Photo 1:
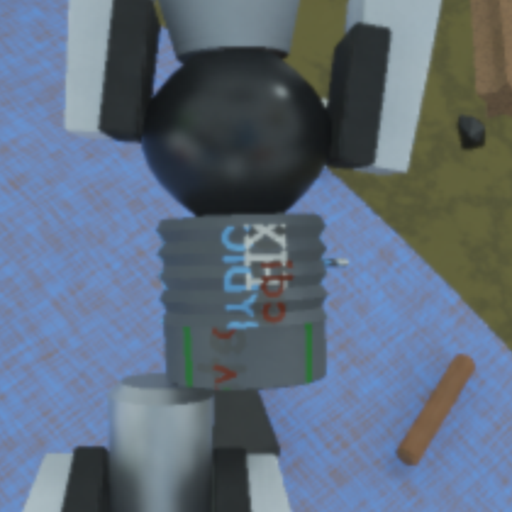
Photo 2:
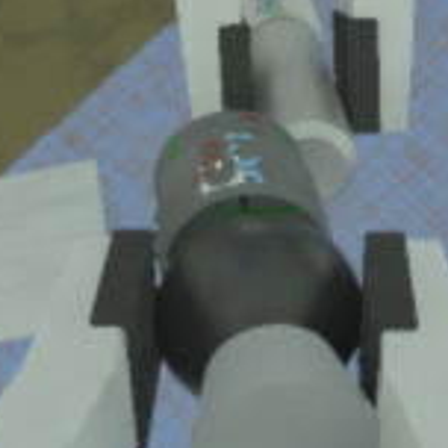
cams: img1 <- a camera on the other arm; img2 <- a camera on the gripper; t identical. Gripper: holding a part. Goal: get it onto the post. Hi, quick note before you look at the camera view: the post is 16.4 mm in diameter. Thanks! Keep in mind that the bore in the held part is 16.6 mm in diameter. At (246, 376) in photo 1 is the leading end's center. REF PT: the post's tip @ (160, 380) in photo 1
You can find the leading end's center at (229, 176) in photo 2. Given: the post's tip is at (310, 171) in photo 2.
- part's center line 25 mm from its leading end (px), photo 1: (240, 213)
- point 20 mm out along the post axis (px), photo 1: (160, 251)
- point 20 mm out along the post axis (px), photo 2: (325, 235)
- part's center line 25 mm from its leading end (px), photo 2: (247, 265)
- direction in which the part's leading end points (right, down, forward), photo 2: [-0.13, -0.64, 0.76]
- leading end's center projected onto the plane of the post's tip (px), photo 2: (229, 174)
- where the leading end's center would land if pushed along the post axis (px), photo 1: (246, 382)
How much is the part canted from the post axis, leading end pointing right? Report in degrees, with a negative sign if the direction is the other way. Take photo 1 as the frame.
3.3
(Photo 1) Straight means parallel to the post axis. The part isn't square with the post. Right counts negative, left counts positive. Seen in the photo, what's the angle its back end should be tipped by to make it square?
-3.3°
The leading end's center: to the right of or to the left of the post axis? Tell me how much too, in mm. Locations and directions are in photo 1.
13.2 mm right
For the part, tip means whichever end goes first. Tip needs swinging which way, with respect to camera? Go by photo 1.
Away from the camera.
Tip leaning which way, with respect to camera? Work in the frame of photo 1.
Toward the camera.
